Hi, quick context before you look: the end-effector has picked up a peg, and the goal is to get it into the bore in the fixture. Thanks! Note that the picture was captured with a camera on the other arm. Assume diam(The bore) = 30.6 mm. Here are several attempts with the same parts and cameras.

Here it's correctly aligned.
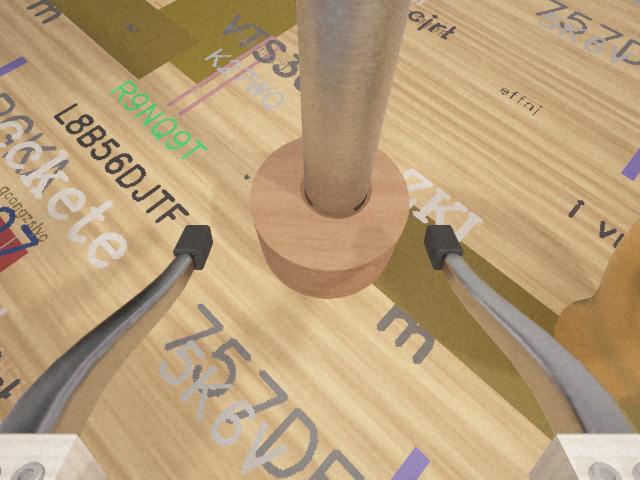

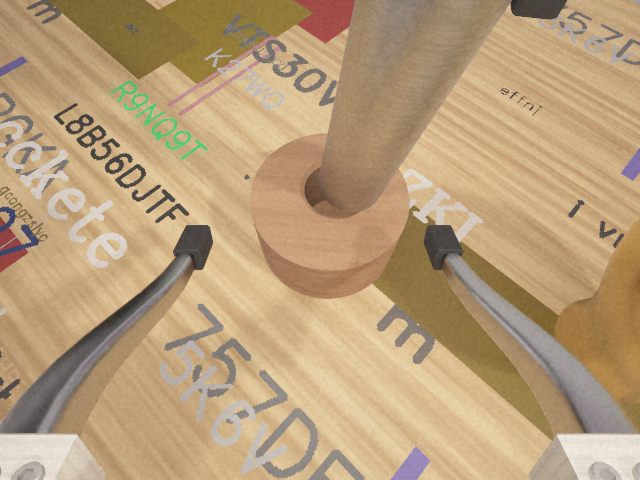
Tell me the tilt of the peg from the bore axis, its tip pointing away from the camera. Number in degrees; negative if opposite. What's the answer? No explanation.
10
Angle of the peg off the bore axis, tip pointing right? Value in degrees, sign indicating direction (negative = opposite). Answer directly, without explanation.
-6
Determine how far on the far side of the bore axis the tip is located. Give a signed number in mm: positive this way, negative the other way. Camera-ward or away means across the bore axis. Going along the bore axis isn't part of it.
-0.1
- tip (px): [351, 181]
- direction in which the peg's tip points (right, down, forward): [-0.09, 0.25, 0.97]

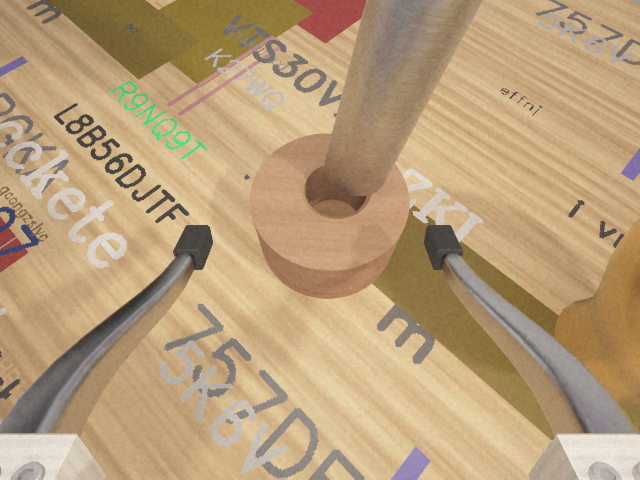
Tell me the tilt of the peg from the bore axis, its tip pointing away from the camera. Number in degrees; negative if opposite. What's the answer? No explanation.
0
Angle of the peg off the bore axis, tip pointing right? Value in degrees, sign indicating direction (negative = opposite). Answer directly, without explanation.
-7
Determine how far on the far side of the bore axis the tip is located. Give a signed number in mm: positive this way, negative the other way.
7.9
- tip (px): [355, 168]
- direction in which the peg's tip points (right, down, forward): [-0.14, 0.41, 0.90]

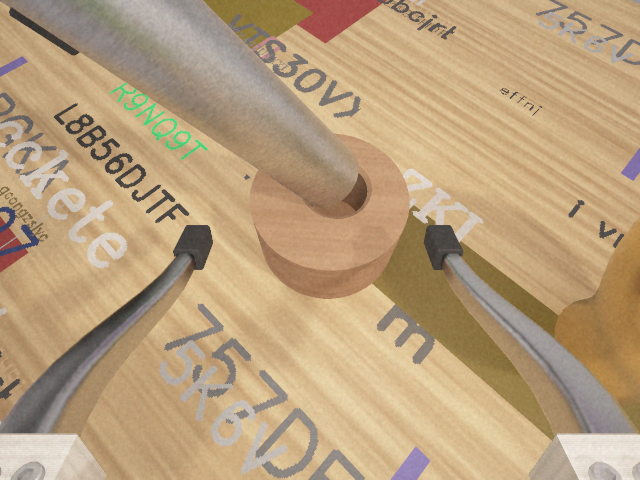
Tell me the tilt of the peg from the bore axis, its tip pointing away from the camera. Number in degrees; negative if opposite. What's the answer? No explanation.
9
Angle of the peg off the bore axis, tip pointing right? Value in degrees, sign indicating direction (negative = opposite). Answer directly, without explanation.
32
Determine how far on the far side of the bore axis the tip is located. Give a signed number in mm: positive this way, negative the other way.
0.0
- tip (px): [329, 176]
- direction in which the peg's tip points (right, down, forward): [0.53, 0.28, 0.80]

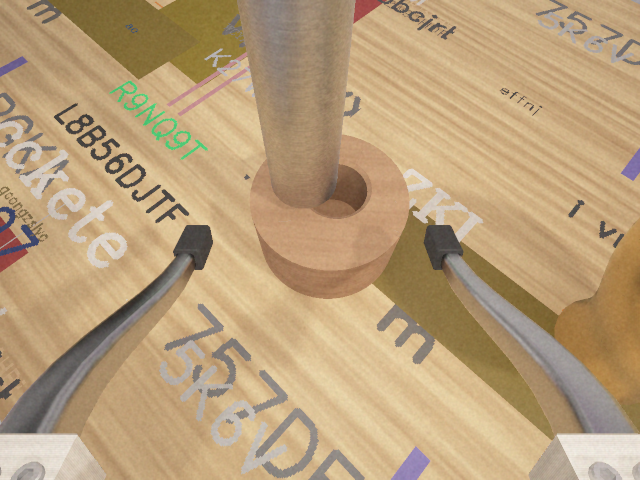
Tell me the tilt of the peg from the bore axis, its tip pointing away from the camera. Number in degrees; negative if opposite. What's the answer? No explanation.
2
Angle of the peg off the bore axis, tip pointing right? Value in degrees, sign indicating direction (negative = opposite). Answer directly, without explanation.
0
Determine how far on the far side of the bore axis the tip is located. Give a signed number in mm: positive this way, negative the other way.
-1.2
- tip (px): [304, 179]
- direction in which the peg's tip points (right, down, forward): [-0.02, 0.40, 0.91]

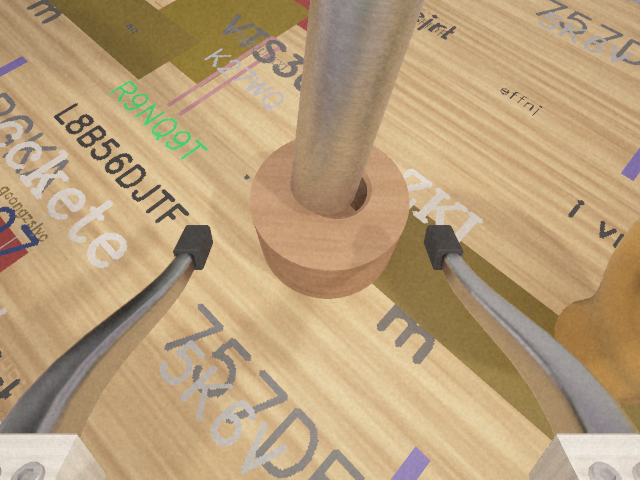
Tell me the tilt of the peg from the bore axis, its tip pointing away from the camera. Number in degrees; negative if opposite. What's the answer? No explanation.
-5
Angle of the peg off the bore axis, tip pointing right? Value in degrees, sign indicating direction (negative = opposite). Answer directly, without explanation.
-7
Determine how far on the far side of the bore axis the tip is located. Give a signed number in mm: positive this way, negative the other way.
-4.8
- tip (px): [323, 186]
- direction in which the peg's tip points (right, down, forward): [-0.13, 0.50, 0.86]

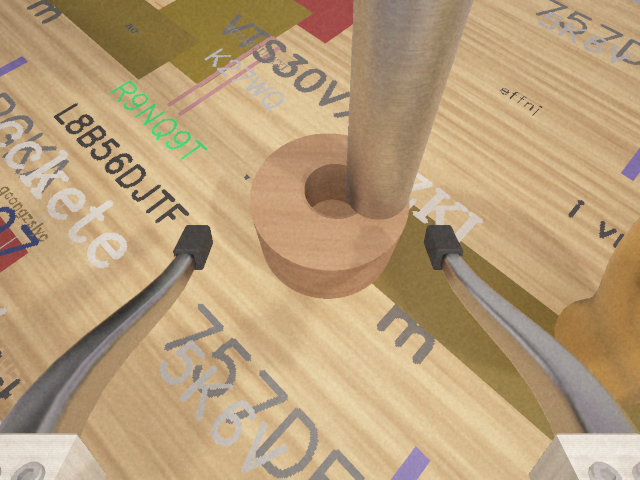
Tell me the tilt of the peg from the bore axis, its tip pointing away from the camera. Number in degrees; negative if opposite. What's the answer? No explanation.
0
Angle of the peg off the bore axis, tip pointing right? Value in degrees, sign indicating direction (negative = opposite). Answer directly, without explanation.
3
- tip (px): [377, 191]
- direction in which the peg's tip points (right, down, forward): [0.04, 0.44, 0.90]

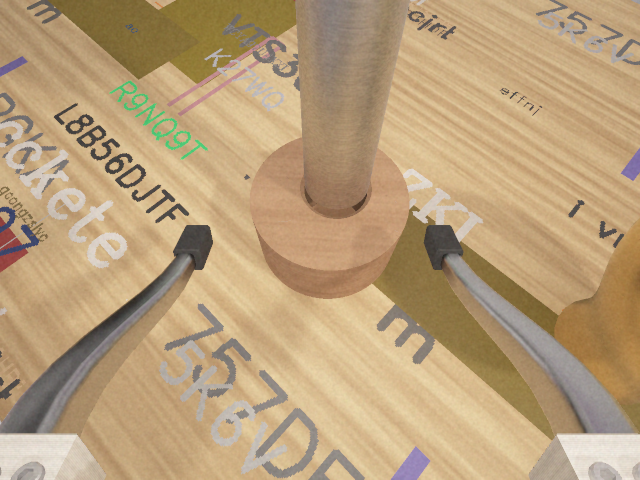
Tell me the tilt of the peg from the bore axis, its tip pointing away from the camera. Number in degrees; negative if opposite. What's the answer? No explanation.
0
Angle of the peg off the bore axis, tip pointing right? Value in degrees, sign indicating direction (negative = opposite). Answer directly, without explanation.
0
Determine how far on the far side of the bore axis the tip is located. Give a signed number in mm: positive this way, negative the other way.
0.0
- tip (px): [336, 181]
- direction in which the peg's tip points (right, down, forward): [-0.01, 0.43, 0.90]
